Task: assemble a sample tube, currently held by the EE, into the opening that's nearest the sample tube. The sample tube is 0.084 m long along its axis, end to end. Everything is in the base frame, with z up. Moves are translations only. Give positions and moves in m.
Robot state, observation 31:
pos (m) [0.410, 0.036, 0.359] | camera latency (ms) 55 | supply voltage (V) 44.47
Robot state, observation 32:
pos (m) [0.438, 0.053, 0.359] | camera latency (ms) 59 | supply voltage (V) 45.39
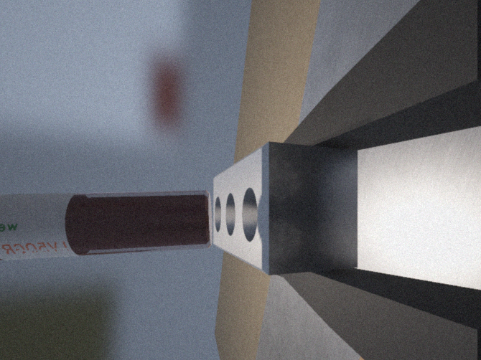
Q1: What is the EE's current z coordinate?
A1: 0.359 m
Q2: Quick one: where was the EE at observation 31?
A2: [0.410, 0.036, 0.359]
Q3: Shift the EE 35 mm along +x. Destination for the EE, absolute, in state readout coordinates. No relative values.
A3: [0.473, 0.053, 0.359]
